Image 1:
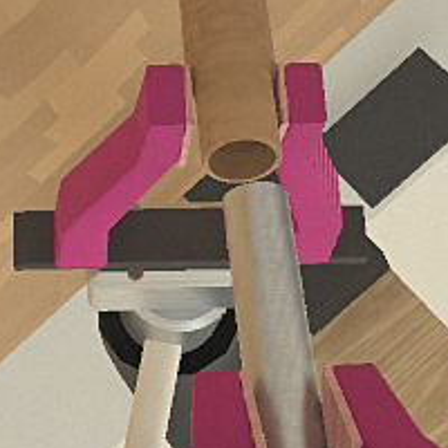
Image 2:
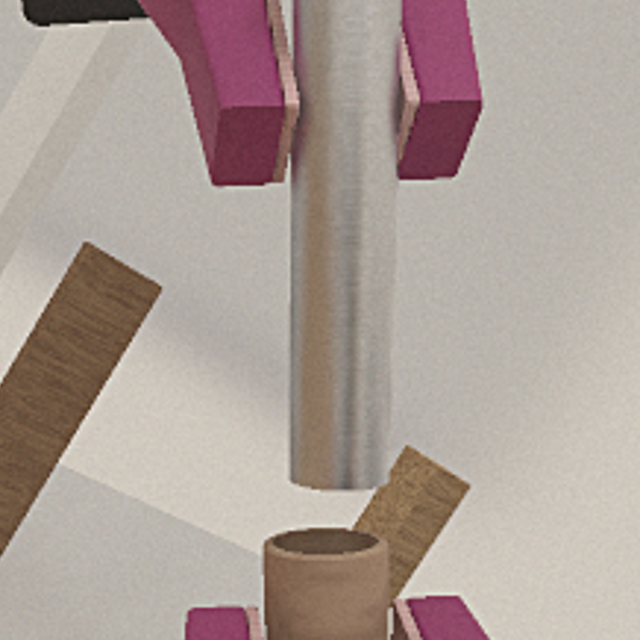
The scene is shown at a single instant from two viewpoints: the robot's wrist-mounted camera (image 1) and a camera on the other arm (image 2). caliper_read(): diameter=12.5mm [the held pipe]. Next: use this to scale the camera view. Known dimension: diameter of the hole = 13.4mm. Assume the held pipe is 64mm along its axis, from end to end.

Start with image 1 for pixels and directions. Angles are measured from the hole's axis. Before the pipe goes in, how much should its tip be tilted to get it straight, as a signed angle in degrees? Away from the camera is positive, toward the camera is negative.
+4°
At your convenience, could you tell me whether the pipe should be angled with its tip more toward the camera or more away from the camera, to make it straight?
Away
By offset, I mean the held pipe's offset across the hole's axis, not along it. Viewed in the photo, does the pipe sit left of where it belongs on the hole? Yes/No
No
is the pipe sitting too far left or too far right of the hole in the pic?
too far right
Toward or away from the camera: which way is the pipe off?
Away from the camera
